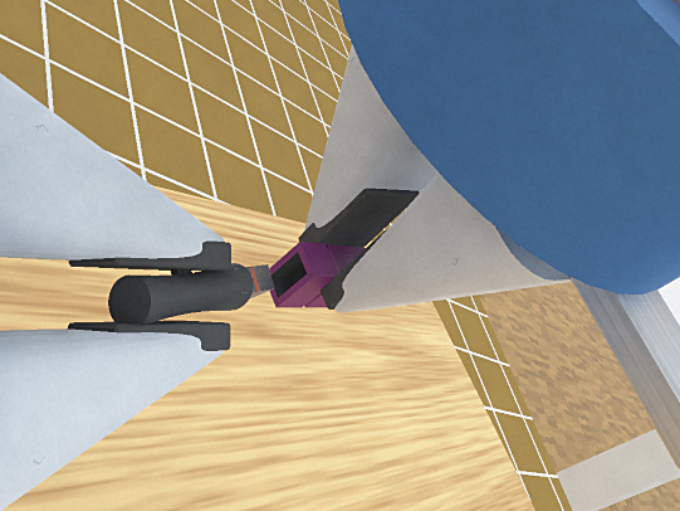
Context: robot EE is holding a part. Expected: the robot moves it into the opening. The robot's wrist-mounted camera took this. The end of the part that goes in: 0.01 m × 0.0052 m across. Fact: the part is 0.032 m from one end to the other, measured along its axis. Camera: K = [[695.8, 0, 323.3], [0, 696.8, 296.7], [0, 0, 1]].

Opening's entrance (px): (287, 275)
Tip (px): (256, 283)
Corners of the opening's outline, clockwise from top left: (269, 276), (297, 251), (307, 273), (277, 298)
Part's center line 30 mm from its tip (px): (139, 300)
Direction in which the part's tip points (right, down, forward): [0.61, -0.12, 0.78]
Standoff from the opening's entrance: 8.7 mm
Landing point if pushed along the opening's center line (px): (285, 284)
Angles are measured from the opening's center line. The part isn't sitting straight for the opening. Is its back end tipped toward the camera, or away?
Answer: Toward
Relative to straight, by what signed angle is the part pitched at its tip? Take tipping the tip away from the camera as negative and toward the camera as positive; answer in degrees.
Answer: -4°
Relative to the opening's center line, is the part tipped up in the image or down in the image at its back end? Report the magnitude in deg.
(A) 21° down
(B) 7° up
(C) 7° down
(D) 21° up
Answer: C
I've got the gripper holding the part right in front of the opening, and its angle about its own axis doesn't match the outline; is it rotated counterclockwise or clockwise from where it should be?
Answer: It's rotated 14° clockwise from where it should be.
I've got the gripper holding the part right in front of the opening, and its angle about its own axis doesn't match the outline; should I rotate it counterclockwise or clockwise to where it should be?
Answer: Rotate it 14° counterclockwise.
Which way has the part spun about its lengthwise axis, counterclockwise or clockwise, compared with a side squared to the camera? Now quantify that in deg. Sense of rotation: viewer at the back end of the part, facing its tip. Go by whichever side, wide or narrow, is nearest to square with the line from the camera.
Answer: Counterclockwise, 11°
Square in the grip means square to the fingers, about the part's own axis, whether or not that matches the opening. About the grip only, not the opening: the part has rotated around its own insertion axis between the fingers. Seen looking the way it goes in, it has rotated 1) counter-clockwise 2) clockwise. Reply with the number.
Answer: 1
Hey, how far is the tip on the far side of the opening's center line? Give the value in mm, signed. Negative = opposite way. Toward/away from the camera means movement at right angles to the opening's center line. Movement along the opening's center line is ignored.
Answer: 0.6
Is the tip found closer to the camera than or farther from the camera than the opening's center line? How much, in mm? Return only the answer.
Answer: Farther, 0.6 mm
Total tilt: 8°
